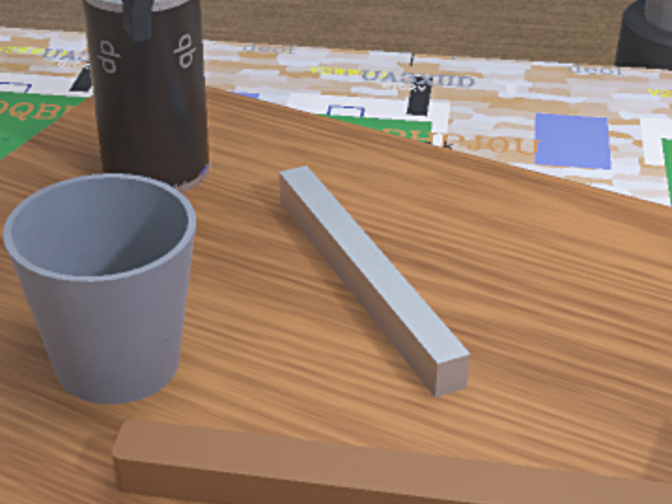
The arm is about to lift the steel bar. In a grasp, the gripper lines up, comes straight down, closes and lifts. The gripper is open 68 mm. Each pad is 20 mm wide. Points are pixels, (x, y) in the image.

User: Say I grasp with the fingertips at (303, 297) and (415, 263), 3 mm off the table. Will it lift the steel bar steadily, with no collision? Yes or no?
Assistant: Yes
